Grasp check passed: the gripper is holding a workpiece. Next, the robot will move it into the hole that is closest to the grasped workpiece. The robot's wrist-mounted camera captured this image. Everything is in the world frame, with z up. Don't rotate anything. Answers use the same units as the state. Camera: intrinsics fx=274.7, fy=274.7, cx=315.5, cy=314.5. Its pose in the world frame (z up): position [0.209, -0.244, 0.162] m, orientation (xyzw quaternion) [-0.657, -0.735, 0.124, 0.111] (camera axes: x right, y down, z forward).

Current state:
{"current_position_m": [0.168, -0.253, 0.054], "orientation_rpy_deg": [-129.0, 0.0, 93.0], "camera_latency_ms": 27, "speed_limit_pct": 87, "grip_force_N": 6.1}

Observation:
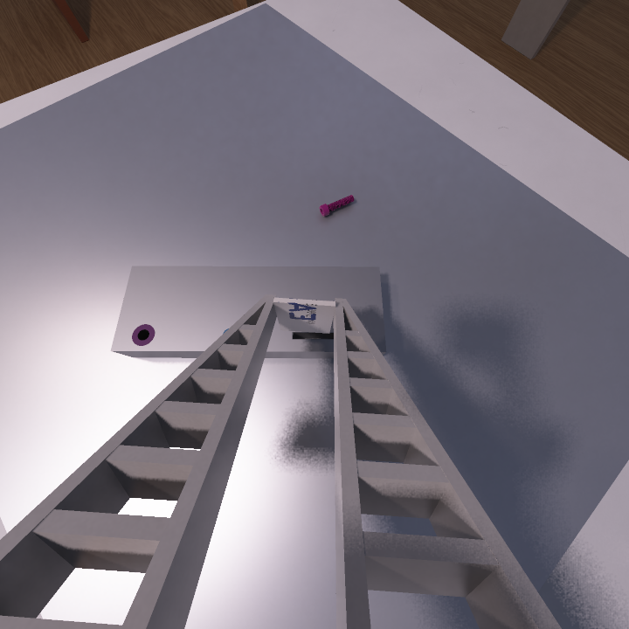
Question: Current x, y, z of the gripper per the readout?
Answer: [0.168, -0.253, 0.054]
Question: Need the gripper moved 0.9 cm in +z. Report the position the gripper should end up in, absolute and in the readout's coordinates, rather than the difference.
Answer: [0.168, -0.253, 0.063]
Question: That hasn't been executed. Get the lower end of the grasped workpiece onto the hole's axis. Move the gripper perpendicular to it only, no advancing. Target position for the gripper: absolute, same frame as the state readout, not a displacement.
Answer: [0.167, -0.248, 0.054]
